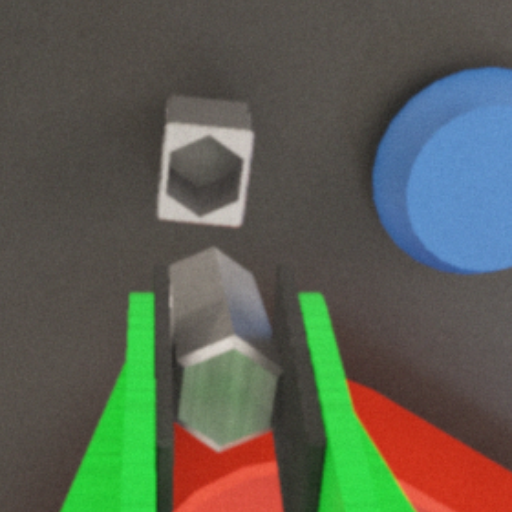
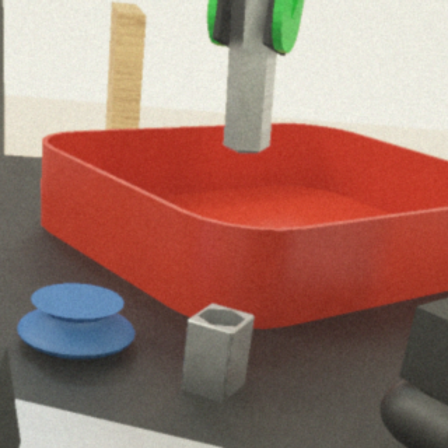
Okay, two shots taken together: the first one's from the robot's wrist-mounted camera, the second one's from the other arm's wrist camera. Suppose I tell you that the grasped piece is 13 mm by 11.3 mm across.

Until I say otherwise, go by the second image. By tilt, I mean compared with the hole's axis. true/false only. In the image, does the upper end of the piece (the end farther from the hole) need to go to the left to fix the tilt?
false

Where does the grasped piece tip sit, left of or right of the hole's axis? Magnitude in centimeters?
0.07 cm right

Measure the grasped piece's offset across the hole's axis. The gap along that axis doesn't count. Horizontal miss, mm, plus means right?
0.7 mm

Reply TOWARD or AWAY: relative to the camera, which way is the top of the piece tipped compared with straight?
TOWARD

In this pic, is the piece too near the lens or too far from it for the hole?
Too far

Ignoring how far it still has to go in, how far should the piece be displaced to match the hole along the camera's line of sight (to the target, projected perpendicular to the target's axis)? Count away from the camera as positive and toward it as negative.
-1.9 mm
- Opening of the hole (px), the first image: (204, 176)
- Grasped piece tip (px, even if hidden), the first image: (207, 291)
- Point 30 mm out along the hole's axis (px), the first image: (206, 229)
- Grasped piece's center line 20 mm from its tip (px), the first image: (215, 337)
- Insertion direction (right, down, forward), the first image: [0.04, -0.42, 0.91]
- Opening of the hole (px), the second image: (221, 317)
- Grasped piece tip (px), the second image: (246, 148)
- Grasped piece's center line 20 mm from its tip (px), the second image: (251, 73)
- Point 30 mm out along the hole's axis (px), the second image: (233, 222)
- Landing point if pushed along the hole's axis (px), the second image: (224, 315)
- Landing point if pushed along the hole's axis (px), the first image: (203, 188)

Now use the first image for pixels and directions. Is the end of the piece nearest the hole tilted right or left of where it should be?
left

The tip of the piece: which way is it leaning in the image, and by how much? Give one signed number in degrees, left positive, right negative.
2°
